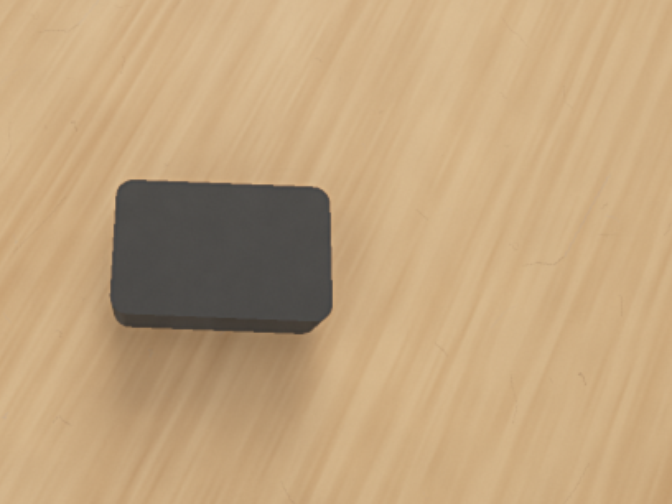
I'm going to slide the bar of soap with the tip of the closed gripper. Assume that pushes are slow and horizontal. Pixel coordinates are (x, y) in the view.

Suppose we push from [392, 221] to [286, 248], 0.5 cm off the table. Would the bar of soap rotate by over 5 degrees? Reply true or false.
false
